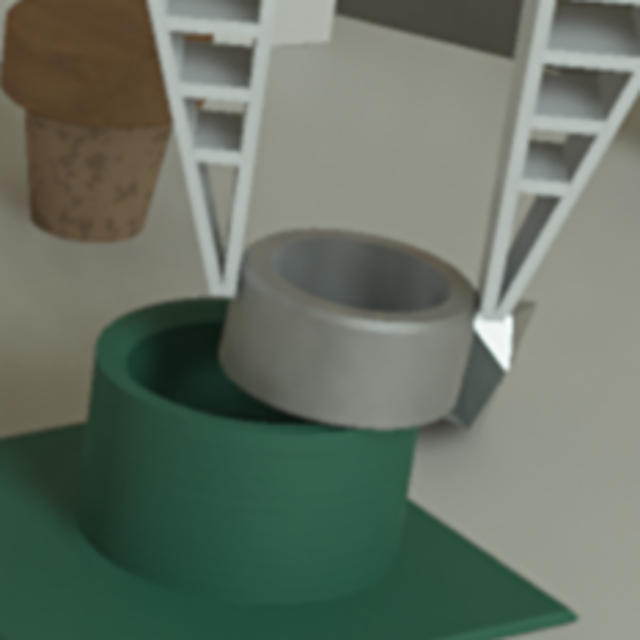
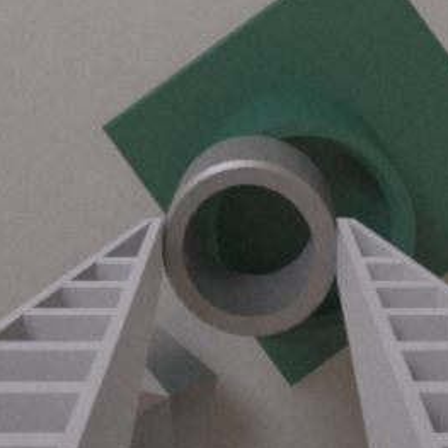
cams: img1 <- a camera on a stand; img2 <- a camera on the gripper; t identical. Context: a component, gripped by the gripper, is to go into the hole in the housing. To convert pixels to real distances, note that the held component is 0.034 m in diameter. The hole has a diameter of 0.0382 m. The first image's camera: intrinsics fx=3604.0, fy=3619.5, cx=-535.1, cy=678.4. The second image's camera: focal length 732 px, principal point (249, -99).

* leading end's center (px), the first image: (337, 374)
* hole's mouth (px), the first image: (259, 362)
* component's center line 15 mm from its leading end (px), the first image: (360, 278)
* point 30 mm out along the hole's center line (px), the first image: (287, 168)
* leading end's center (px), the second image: (253, 215)
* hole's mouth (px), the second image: (304, 233)
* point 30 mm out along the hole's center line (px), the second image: (317, 312)
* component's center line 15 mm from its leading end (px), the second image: (248, 249)
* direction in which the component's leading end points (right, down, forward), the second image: [0.07, 0.00, 1.00]
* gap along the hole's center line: 1.4 mm
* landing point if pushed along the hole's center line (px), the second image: (253, 212)
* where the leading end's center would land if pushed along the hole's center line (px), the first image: (336, 383)
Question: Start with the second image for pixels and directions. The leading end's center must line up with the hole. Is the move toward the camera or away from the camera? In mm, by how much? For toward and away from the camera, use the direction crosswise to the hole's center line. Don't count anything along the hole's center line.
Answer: away, 5.4 mm
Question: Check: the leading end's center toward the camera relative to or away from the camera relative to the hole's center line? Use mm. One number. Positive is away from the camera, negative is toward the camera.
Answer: -5.4
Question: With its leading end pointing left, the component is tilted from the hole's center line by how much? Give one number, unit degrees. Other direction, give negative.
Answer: -4
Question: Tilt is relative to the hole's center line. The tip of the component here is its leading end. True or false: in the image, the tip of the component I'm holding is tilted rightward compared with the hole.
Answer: True
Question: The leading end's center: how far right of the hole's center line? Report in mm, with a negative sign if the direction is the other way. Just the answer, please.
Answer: -10.5
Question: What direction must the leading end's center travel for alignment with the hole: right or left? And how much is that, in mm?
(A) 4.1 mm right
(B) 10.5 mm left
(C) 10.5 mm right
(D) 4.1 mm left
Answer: C
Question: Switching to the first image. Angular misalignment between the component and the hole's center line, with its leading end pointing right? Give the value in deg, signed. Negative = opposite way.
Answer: -4
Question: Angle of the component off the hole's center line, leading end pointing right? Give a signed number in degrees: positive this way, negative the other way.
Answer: -4
